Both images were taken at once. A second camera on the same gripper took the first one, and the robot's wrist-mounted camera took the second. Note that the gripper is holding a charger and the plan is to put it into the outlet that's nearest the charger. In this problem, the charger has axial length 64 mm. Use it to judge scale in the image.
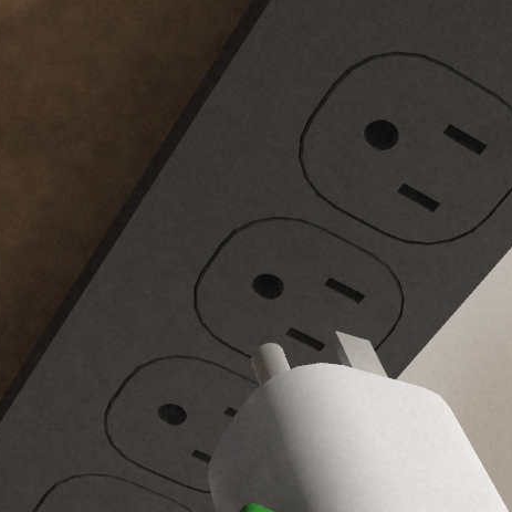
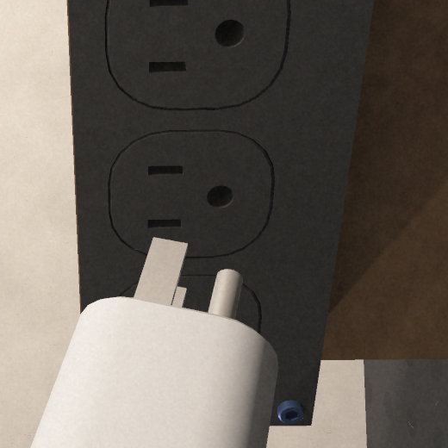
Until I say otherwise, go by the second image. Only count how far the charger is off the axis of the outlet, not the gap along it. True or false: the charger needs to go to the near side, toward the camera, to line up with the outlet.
True
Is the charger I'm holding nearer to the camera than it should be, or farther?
It's farther than it should be.
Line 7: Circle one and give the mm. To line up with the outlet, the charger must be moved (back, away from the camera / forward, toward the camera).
Forward, toward the camera, 3.9 mm
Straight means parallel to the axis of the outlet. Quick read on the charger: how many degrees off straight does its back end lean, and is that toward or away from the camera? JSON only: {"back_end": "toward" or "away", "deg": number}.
{"back_end": "away", "deg": 10}
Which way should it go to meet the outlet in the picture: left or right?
Right
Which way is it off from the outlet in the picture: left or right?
Left
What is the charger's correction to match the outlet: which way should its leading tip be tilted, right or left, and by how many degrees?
Left, 18 degrees
